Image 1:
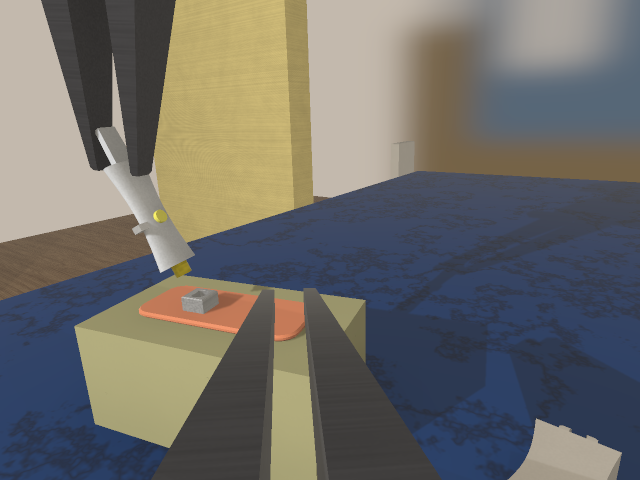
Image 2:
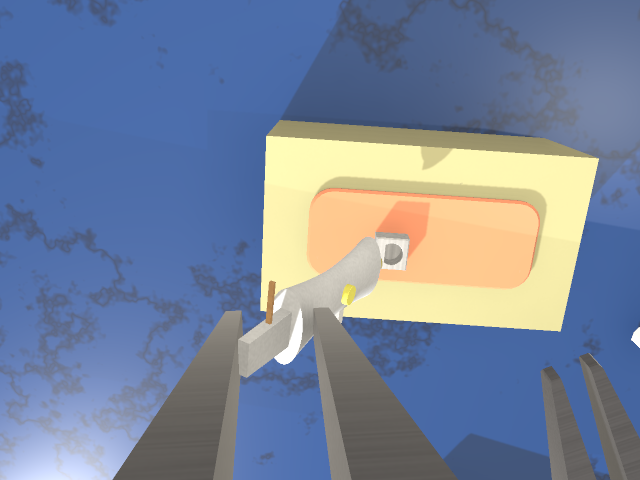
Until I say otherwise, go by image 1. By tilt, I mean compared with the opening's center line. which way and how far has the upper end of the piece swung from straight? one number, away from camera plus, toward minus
+18°

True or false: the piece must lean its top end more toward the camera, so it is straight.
True

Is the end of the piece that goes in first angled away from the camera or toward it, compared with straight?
toward

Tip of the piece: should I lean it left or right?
Left.

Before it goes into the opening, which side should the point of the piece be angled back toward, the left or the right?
It should be angled back toward the left.

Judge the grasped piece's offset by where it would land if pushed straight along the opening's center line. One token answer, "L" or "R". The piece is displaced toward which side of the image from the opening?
L

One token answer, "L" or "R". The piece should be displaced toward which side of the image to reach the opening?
R

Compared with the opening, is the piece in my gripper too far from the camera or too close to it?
It's too far from the camera.
